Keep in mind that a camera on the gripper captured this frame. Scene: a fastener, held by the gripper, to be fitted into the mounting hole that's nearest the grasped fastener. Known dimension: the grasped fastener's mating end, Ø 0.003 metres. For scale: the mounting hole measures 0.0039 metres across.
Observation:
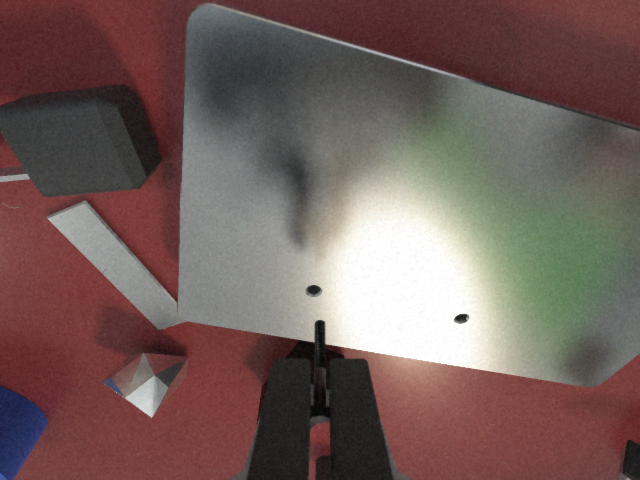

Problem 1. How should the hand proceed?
Tilt the fastener's tail end 7° toward the camera, pivoting on its tip. Shift the fastener 1.9 mm left and 2.1 mm away from the camera. Then push it straight in.
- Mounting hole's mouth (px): (313, 291)
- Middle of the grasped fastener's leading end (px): (320, 322)
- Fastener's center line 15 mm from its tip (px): (319, 375)
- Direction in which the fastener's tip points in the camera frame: [0.00, -0.68, 0.74]
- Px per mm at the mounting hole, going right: 3.2
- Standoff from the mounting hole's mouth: 14.5 mm
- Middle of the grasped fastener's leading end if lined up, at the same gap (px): (313, 327)
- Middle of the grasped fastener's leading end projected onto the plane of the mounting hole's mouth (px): (320, 286)
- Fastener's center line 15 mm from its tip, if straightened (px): (320, 371)
